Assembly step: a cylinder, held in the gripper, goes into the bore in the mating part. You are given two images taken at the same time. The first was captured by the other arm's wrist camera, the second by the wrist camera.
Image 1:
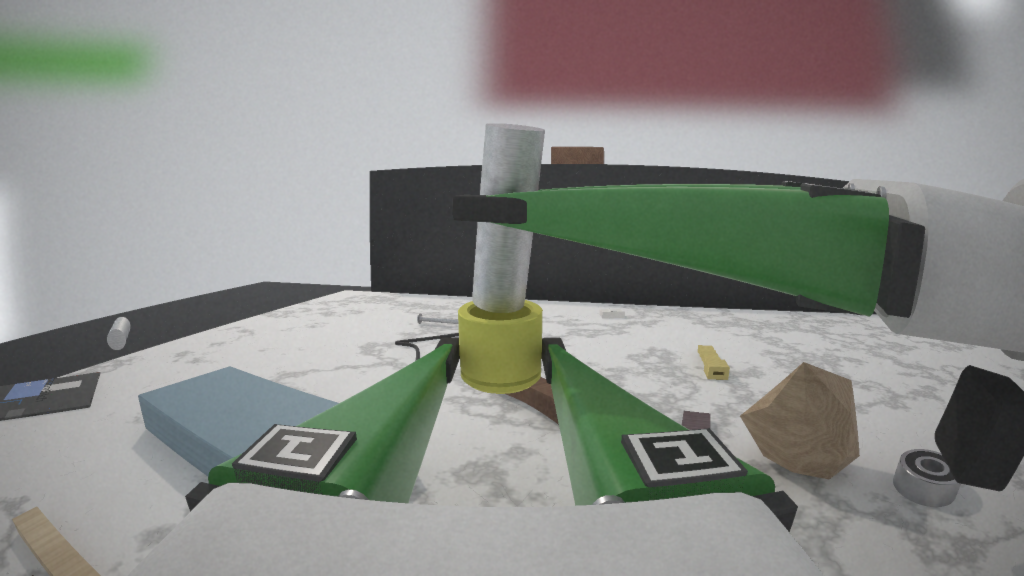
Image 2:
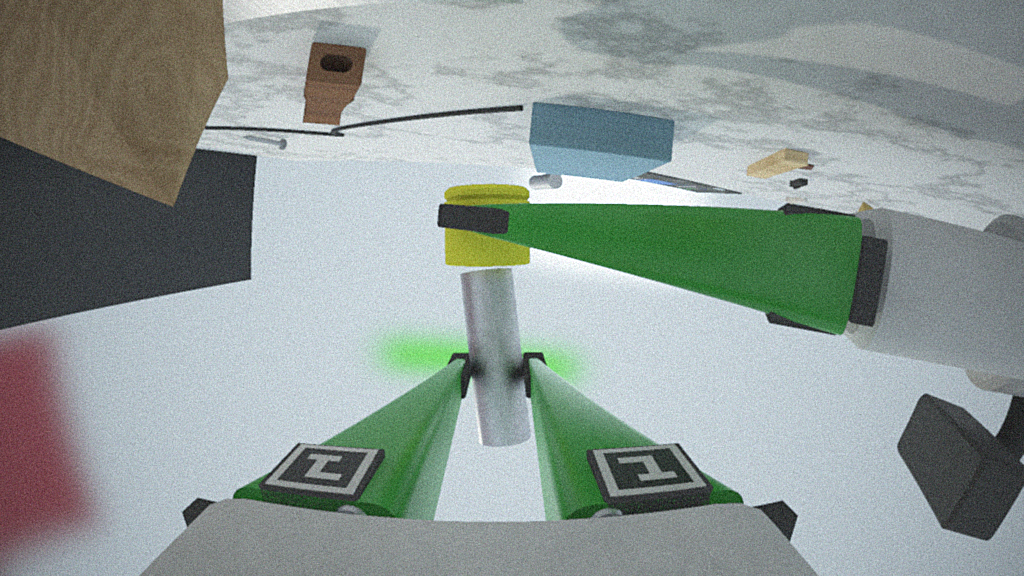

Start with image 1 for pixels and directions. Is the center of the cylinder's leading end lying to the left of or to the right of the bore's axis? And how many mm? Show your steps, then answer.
Leading end at (498, 300), bore at (500, 309)
Gap along the axis ≈ 3.0 mm
Pushed straight in, it lands at (498, 308)
Its miss has a component of 1.8 px to the left
Scale that way ≈ 2.68 px/mm
Offset = 1.8 / 2.68 = 0.7 mm
Answer: 0.7 mm left
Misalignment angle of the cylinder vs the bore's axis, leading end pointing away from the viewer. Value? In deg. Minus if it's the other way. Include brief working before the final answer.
If it were straight, the cylinder would be seen about 73° from end-on
It's seen about 63° from end-on
Its rear end leans 73 - 63 = 10° toward the viewer, so its leading end points away from the viewer
Answer: +10
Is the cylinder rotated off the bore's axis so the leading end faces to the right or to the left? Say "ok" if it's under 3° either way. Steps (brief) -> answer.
Leading end at (498, 300)
50 mm back along its center line: (511, 166)
If it were straight, that would be at (497, 164)
The difference has a component of 13.5 px to the right
At about 2.92 px/mm, that's 13.5 / 2.92 = 4.6 mm
Its rear end leans asin(4.6 / 50) = 5° that way, so its leading end points to the left
Answer: left
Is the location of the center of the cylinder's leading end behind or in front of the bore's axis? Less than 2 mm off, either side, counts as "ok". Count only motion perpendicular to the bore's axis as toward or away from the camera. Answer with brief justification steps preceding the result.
Image 1: leading end at (498, 300), bore at (500, 309)
Image 2: leading end at (486, 271), bore at (487, 263)
Let g be the gap along the axis, d the offset away from image 1's camera, and s the offset to the right in image 1
s ≈ -0.7 mm
In image 1 it looks 3.2 mm out along the axis: 0.95 g + 0.31 d = 3.2
In image 2 it looks -0.7 mm across the axis (right is positive): -0.84 d - 0.54 s = -0.7
Solving: g = 2.9 mm, d = 1.3 mm
Answer: ok
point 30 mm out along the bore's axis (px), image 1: (499, 228)
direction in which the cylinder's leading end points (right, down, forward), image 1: [-0.10, 0.90, 0.42]
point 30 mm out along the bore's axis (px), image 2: (489, 343)
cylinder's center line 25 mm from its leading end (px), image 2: (493, 338)
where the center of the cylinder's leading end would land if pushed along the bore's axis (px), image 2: (486, 263)
